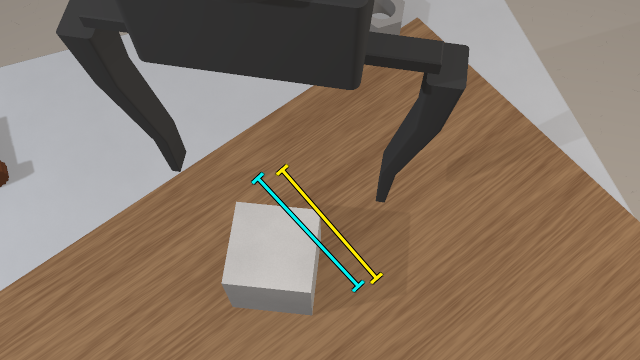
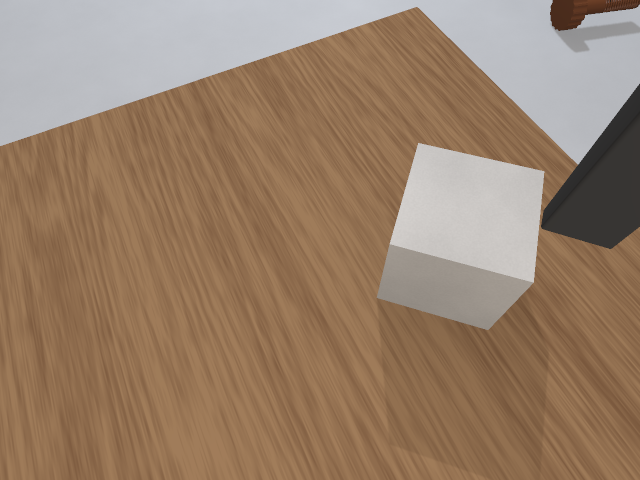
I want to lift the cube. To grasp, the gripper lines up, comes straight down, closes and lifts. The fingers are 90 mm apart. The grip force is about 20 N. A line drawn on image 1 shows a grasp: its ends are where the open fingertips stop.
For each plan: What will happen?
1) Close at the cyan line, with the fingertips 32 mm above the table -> It slips out as the fingers close.
